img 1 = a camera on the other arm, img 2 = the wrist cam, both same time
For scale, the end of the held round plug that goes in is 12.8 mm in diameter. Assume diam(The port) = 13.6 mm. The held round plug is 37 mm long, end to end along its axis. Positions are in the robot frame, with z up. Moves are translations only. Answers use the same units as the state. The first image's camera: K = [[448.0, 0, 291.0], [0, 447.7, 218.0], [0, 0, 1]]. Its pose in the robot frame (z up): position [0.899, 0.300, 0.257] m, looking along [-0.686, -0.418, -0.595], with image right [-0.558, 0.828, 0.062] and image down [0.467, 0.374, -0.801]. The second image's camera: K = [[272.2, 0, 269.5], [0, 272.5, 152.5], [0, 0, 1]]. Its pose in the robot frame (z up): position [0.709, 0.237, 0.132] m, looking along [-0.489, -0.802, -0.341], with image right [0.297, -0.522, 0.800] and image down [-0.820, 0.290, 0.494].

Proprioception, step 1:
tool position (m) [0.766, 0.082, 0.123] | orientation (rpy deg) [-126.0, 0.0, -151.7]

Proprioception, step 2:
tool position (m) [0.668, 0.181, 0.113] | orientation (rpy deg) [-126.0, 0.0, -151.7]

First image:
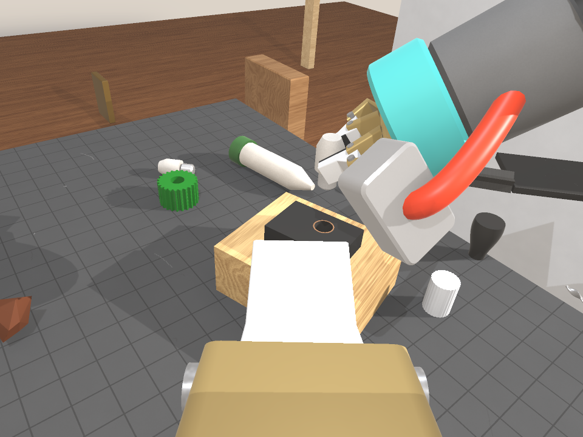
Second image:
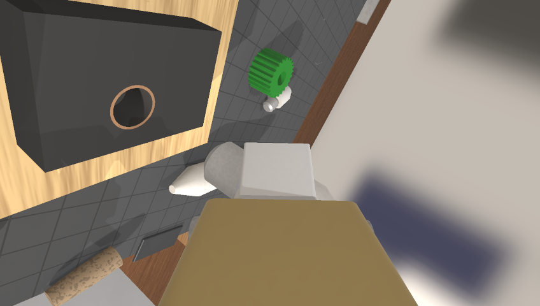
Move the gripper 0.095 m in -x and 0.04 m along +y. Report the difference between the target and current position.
[-0.095, 0.040, 0.000]
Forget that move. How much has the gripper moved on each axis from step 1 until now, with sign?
[-0.098, 0.099, -0.010]
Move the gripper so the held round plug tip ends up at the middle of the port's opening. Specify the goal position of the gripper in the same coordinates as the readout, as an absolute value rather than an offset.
[0.667, 0.182, 0.079]
